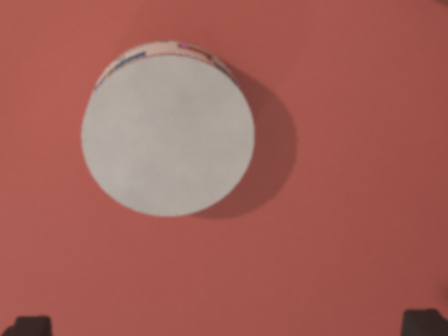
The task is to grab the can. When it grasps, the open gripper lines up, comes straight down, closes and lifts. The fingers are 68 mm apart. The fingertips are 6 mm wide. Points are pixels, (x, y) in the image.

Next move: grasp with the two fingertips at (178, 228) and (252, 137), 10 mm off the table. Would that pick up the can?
No
